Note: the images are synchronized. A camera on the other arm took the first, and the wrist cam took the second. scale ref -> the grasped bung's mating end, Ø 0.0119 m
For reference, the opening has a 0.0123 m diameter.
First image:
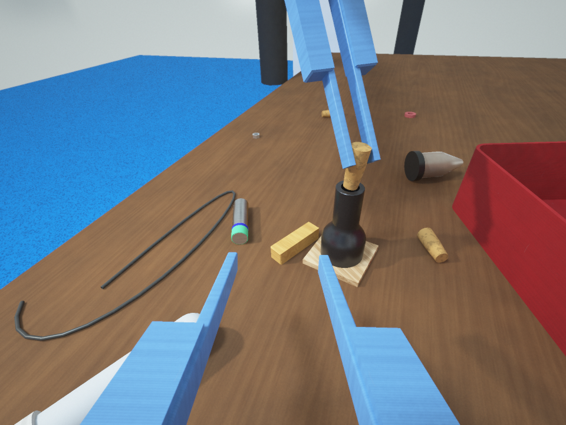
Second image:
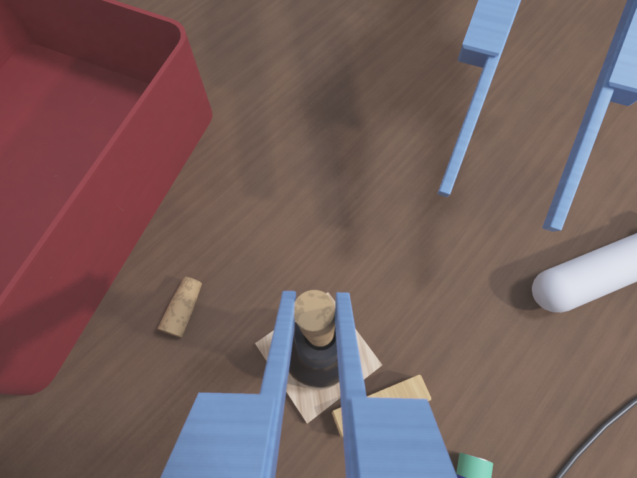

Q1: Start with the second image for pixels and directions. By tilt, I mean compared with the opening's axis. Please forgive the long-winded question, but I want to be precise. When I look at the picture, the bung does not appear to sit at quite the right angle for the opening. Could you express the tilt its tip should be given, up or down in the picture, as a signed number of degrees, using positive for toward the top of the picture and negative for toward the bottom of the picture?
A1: +4°

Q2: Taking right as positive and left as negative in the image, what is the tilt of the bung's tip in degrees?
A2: 5°

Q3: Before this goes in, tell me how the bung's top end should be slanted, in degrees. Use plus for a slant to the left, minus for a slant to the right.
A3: -5°
